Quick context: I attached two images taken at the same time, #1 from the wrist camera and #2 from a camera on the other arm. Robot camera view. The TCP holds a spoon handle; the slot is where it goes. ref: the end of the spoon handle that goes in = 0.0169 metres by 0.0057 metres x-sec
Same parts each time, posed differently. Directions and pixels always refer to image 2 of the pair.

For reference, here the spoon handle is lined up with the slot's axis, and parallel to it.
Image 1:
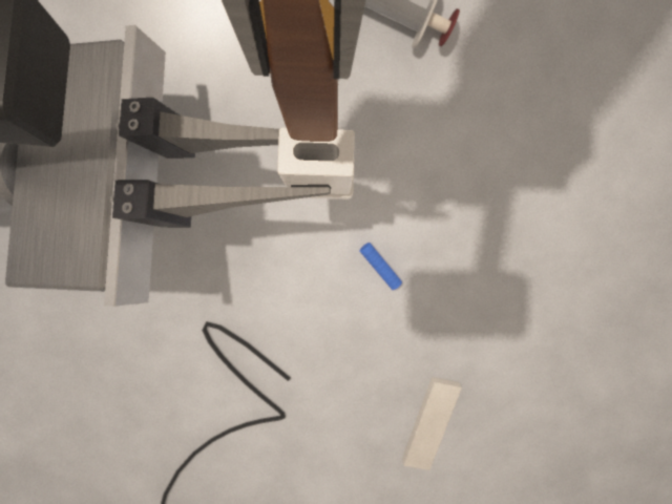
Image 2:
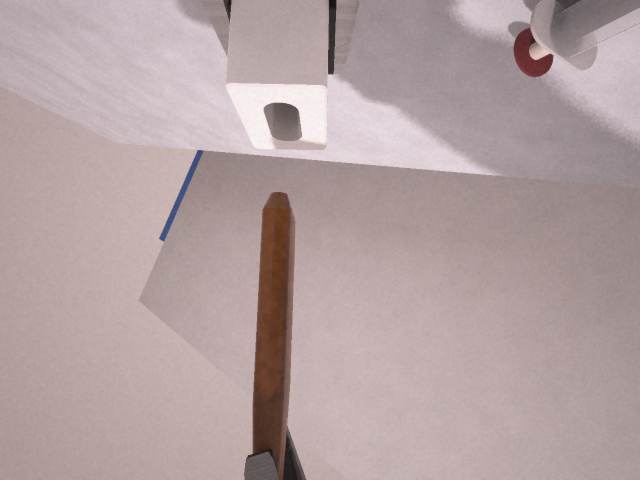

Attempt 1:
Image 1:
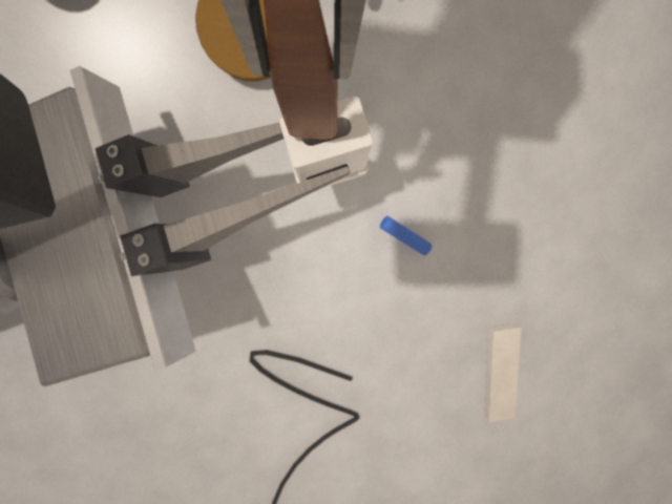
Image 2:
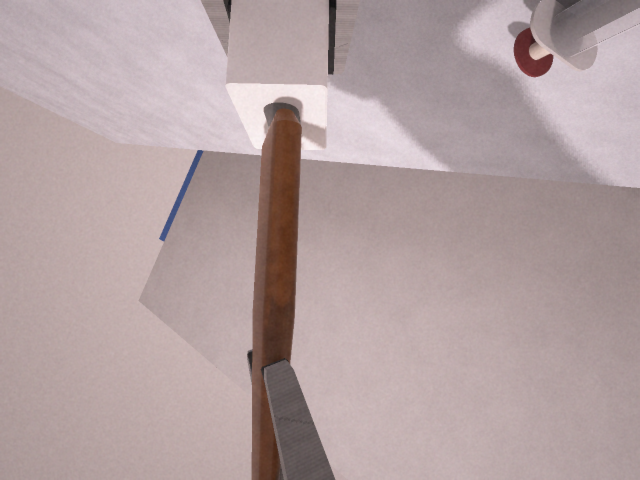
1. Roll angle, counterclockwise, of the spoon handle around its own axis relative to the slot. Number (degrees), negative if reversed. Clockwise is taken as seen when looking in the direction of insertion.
-19
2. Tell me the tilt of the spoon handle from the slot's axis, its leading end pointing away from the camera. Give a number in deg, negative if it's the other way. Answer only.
0
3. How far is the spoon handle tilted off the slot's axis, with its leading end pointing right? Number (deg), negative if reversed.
0

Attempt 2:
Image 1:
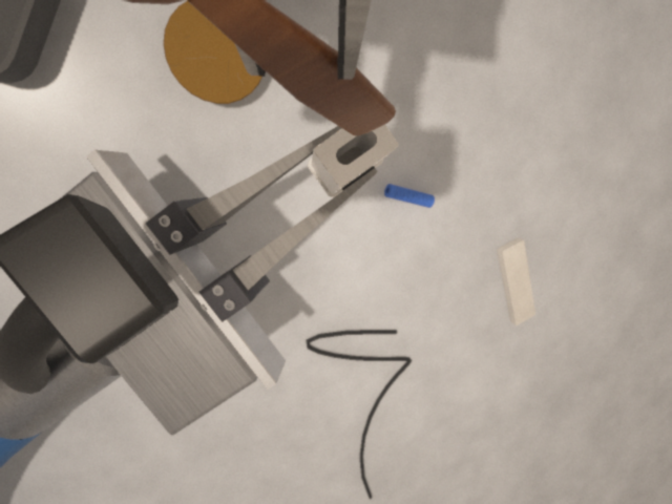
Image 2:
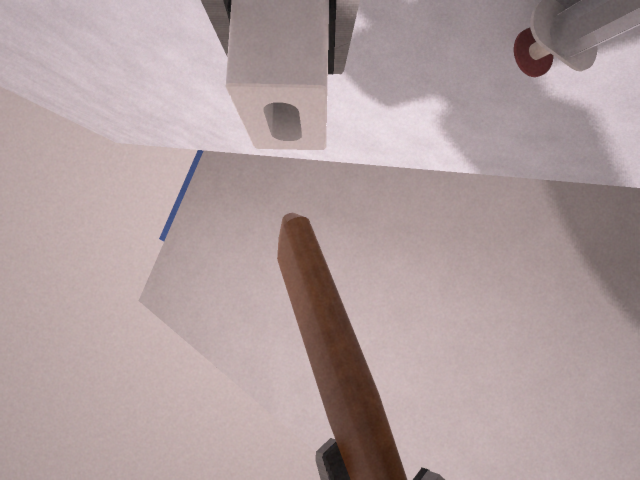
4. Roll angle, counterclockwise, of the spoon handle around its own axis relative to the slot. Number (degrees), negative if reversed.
-17
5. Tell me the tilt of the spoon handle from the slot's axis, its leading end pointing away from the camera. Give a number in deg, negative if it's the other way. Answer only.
27
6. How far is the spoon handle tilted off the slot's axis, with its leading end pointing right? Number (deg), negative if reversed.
-17

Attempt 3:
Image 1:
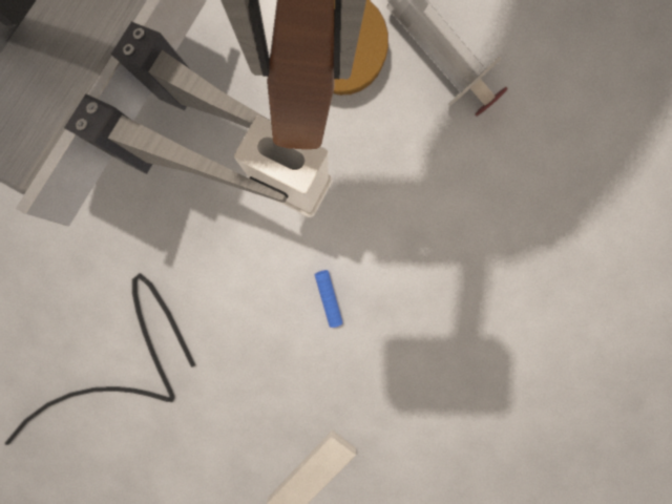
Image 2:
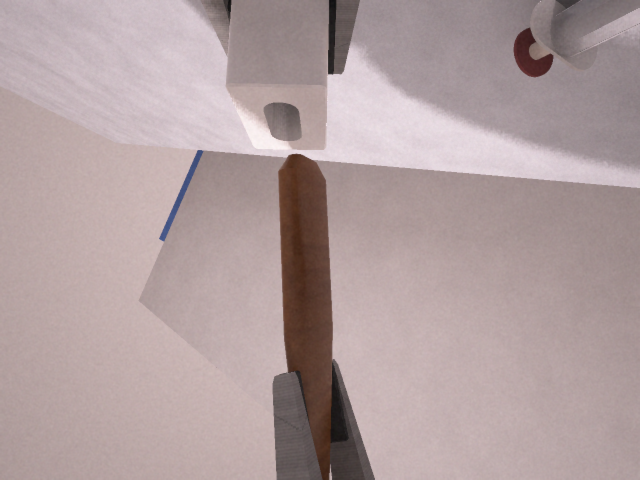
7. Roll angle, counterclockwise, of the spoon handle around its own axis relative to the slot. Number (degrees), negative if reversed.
25
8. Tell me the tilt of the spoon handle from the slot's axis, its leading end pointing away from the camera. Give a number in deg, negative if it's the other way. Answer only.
-4
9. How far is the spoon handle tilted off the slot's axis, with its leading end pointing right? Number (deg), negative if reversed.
-4

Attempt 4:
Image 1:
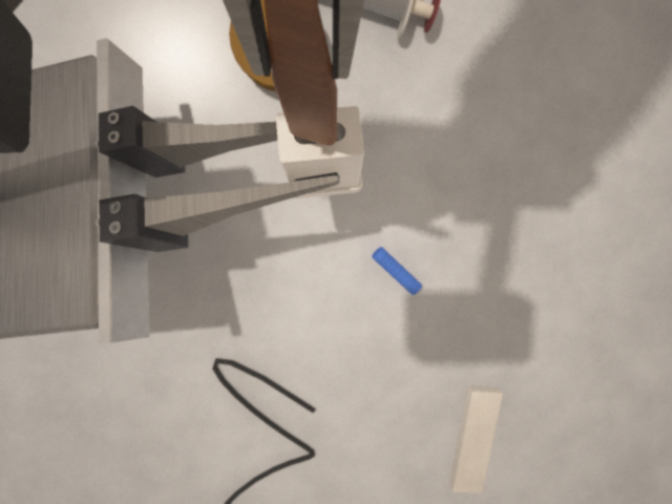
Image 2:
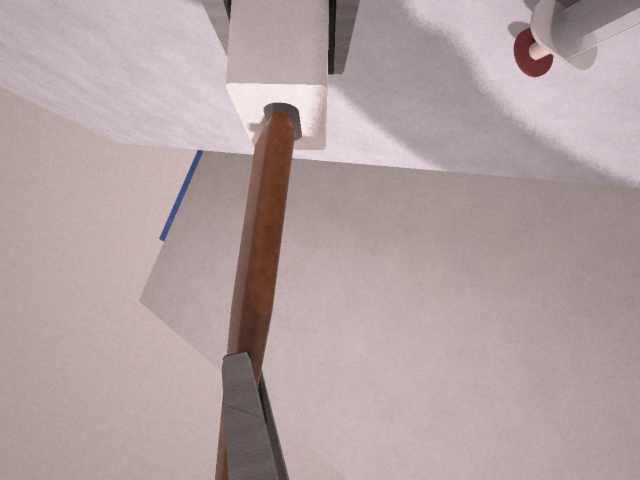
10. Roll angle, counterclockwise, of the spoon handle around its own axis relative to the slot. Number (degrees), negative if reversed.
-23
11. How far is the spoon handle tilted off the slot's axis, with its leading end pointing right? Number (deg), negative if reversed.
5
